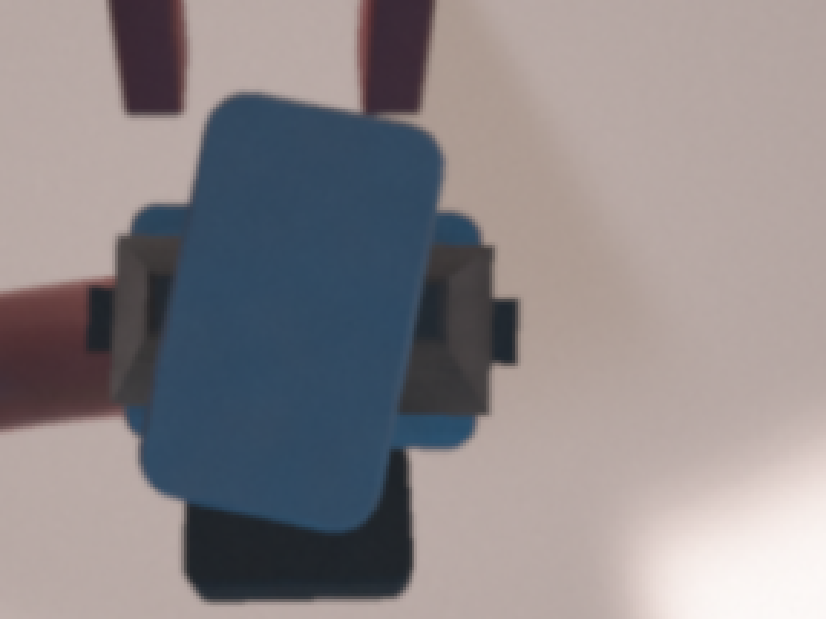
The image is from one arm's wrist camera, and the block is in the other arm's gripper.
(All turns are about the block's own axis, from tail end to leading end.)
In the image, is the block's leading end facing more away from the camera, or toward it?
Toward
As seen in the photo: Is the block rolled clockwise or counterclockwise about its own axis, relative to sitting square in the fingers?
Clockwise
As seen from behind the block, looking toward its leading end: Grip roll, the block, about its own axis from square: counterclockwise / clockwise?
Counterclockwise
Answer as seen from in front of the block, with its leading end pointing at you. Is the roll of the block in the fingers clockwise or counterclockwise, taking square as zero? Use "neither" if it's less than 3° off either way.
Clockwise
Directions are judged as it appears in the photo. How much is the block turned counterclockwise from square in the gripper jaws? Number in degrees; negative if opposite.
-10
